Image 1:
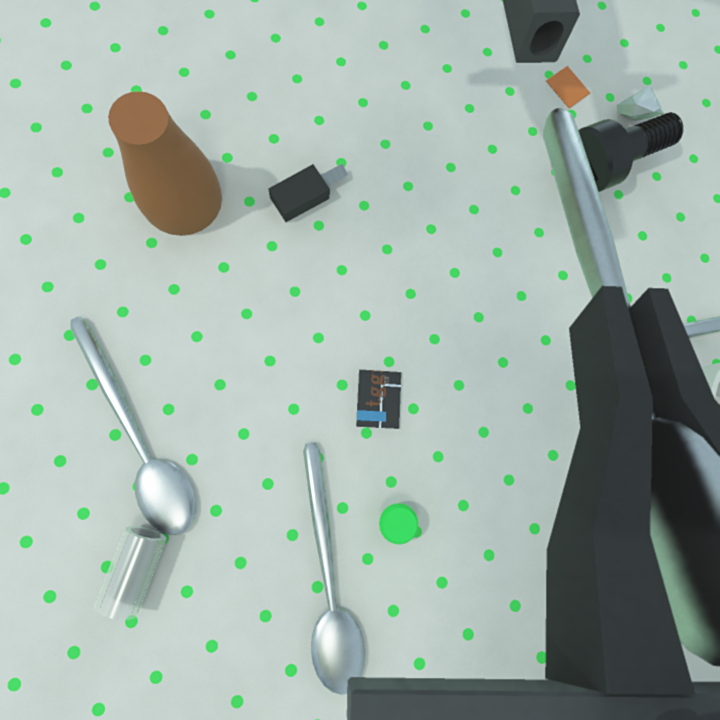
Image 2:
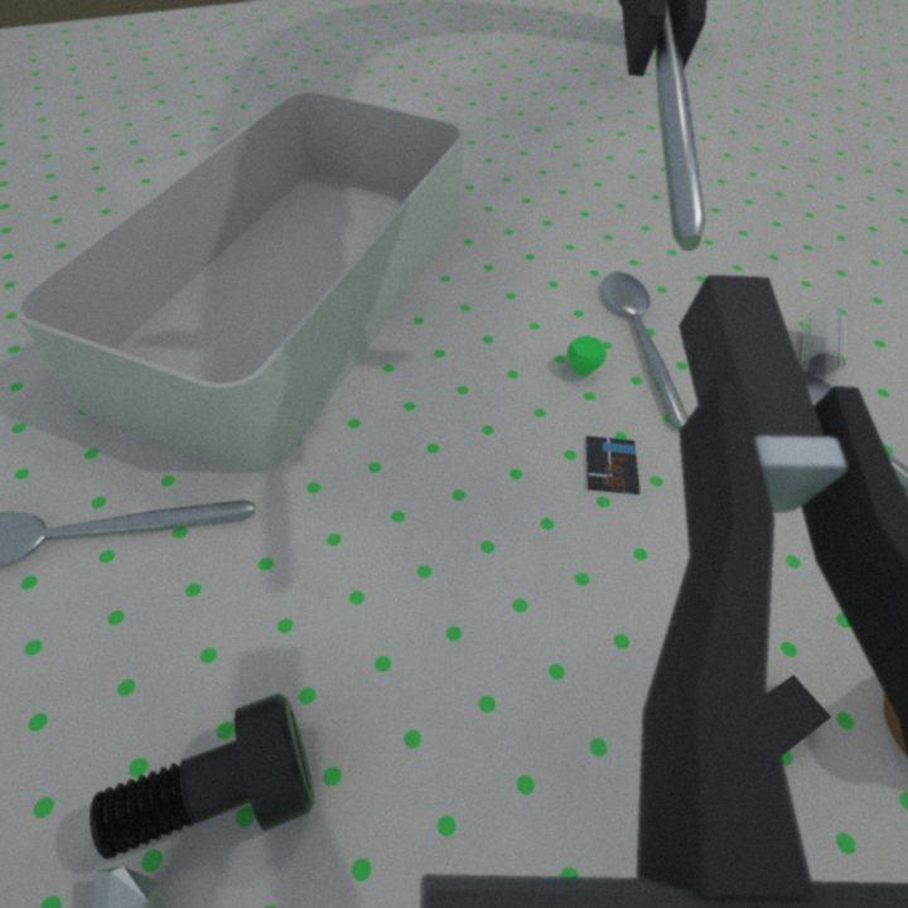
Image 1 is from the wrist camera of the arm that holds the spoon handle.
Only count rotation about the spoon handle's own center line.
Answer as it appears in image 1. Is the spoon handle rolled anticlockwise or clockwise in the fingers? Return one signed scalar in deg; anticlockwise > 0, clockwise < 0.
-11

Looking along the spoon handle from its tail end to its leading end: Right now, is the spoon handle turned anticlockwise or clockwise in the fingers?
Clockwise

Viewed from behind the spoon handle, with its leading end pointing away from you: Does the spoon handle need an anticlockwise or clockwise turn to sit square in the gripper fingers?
Anticlockwise
